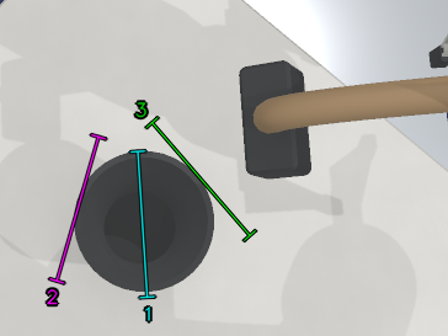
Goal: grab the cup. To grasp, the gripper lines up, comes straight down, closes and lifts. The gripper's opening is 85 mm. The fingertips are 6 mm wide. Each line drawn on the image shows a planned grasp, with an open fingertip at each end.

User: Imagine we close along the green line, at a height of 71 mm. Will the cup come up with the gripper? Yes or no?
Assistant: No
